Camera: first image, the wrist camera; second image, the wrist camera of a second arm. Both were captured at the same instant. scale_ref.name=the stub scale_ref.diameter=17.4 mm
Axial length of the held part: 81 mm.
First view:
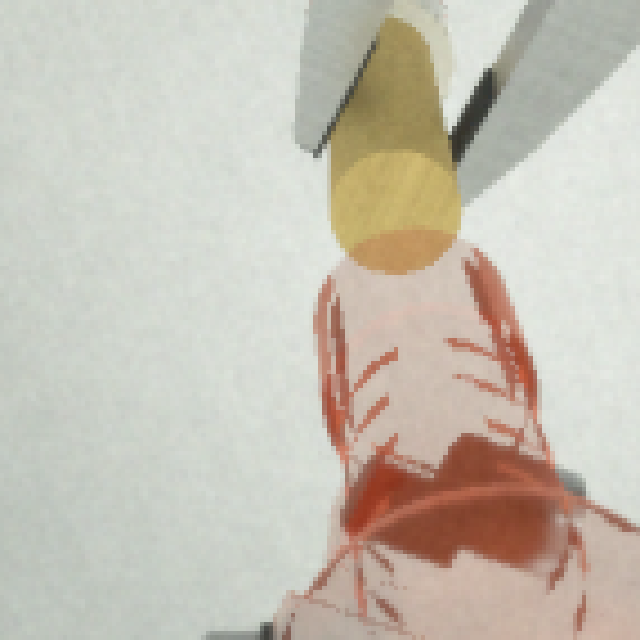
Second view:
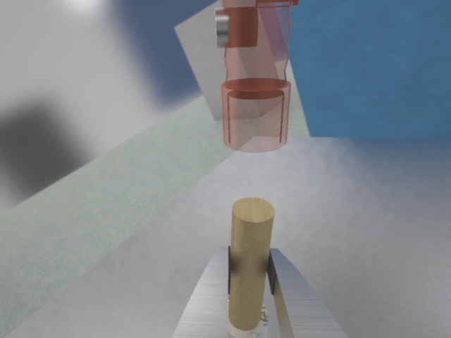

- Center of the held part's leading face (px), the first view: (412, 318)
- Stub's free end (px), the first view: (395, 213)
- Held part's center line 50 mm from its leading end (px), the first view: (469, 569)
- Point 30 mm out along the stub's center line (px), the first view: (405, 308)
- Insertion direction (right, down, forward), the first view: [0.00, -0.32, 0.95]
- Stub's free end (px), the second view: (253, 208)
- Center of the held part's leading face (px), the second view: (254, 140)
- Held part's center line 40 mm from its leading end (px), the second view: (256, 11)
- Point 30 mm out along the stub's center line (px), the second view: (258, 140)
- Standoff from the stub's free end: 29.8 mm
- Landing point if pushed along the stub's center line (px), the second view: (249, 207)
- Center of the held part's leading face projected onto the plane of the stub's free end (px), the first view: (402, 223)
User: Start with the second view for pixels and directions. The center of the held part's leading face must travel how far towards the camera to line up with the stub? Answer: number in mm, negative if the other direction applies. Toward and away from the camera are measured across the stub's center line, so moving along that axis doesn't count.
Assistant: +0.8
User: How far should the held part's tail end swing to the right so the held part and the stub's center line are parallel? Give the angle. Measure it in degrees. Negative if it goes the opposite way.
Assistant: +3
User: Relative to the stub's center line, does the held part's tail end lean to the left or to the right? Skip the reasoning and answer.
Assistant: Left
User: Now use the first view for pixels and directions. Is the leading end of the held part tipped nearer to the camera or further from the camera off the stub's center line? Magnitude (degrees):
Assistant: Nearer, 1°
